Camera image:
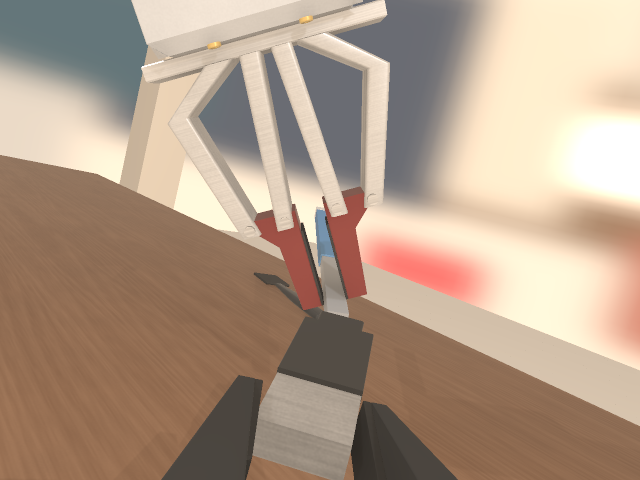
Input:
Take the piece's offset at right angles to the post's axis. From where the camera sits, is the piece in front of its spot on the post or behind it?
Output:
in front

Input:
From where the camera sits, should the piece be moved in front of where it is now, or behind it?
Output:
behind

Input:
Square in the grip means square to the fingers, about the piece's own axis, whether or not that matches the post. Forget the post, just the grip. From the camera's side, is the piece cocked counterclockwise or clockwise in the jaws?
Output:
counterclockwise

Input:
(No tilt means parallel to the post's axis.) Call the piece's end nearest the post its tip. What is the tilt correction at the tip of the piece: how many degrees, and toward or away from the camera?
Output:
5° toward the camera

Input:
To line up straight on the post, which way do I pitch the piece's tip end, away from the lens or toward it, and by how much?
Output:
Toward the lens, 5°

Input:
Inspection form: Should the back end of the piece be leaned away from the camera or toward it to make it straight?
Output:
The back end should be leaned 5° away from the camera.

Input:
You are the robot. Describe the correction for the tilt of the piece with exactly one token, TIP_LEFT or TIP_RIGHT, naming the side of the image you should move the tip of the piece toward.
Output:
TIP_LEFT
